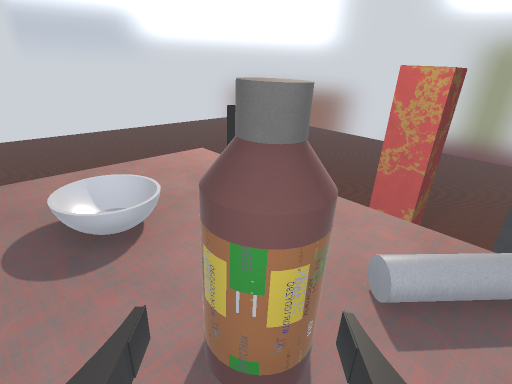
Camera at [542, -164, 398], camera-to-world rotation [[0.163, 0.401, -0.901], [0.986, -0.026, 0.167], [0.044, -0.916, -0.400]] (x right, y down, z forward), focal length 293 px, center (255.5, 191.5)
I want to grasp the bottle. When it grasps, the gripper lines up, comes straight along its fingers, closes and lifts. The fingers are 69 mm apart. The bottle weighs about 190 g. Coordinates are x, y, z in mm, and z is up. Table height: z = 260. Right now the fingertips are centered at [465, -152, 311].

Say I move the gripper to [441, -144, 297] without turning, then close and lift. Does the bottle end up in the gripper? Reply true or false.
true
